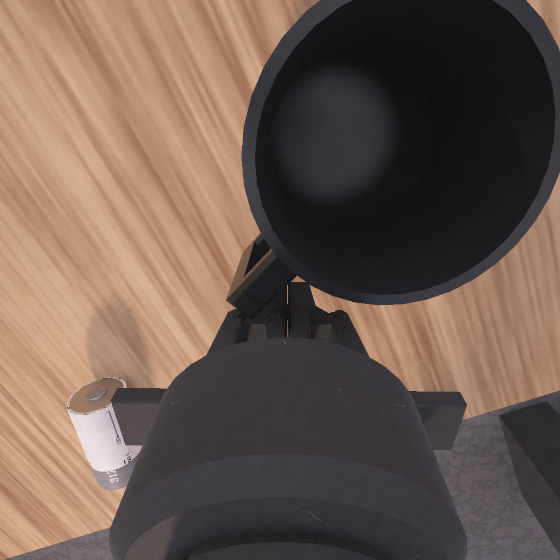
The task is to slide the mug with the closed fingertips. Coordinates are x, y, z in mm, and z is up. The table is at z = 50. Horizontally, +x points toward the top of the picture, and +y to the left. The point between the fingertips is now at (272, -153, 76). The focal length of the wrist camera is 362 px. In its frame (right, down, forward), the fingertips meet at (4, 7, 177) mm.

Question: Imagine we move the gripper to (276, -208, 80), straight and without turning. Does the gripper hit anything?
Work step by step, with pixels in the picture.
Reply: Path of the gripper's tip: (287, 293) to (405, 291)
Height above the table: 26 mm to 30 mm
Nothing is in the way.
Answer: No
